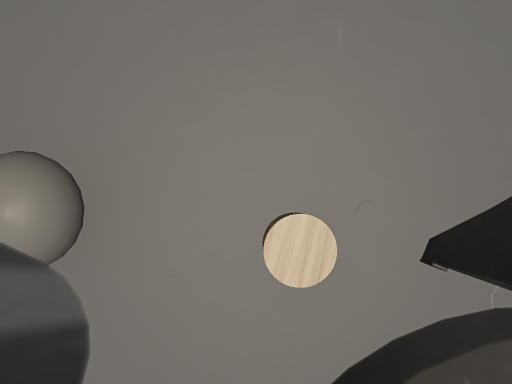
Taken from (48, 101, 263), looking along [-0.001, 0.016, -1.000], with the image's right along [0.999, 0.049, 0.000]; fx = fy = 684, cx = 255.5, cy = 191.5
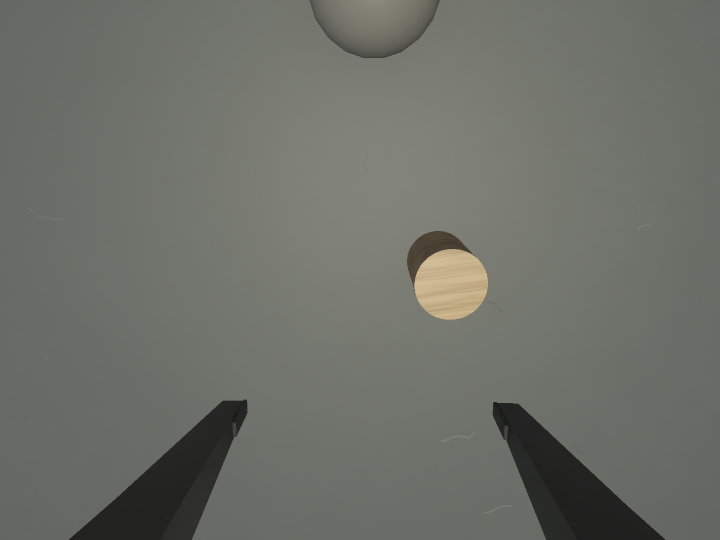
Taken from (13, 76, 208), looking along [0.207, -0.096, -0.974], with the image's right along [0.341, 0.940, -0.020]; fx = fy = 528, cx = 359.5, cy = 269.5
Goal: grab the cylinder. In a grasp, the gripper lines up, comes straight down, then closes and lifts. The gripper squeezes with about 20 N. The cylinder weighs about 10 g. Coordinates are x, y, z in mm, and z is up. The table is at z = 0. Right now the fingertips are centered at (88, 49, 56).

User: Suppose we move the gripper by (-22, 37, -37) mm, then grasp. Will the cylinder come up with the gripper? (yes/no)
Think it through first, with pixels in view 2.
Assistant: Open fingertips: (340, 274) and (551, 275)
Their height above the table: 19 mm
Way in: clear.
The fingers overlap it by 19 mm from their tips.
Width at the pads: 23 mm
Once gripped, the pads press on it head-on.
Weight: about 10 g
Center of mass: (443, 271), 1 mm horizontally from the middle of where it's gripped
The pads can hold that.
Answer: yes
